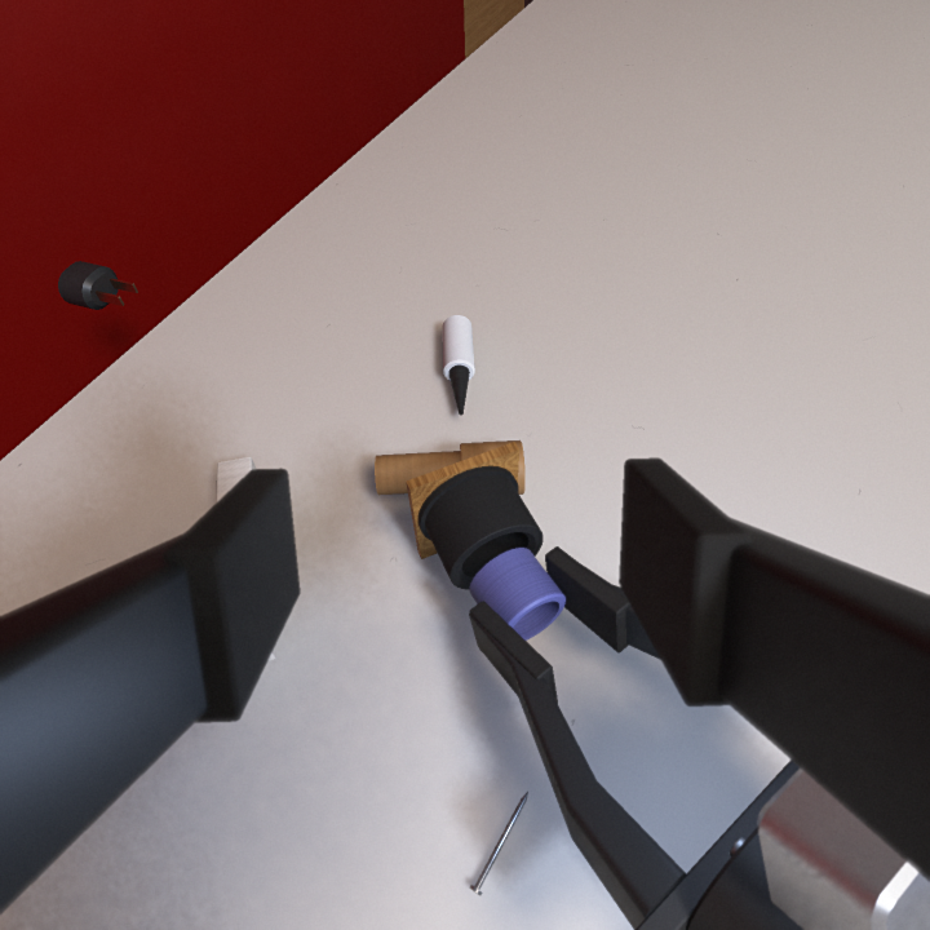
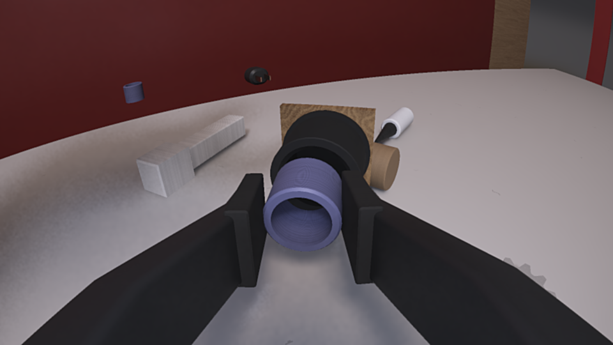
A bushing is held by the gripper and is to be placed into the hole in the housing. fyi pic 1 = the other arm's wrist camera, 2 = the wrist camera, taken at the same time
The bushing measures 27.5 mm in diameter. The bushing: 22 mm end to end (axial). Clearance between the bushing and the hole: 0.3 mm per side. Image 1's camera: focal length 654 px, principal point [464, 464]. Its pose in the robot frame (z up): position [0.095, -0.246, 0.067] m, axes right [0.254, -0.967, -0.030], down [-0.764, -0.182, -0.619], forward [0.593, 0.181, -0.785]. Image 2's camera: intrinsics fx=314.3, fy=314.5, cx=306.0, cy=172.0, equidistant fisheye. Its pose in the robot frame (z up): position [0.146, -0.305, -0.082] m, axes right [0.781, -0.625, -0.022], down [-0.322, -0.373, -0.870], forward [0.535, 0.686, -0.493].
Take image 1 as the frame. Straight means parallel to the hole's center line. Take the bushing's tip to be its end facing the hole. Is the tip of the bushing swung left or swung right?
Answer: It's swung left.
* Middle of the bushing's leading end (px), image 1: [501, 573]
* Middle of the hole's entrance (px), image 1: [498, 559]
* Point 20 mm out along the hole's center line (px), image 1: [522, 603]
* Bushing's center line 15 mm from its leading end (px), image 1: [523, 604]
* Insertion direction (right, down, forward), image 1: [-0.40, -0.71, 0.58]
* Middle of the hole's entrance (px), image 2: [314, 181]
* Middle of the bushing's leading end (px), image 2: [308, 188]
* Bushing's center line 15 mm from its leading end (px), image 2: [303, 210]
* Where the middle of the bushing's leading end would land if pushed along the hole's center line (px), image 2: [311, 181]
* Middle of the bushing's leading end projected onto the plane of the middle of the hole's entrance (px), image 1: [494, 561]
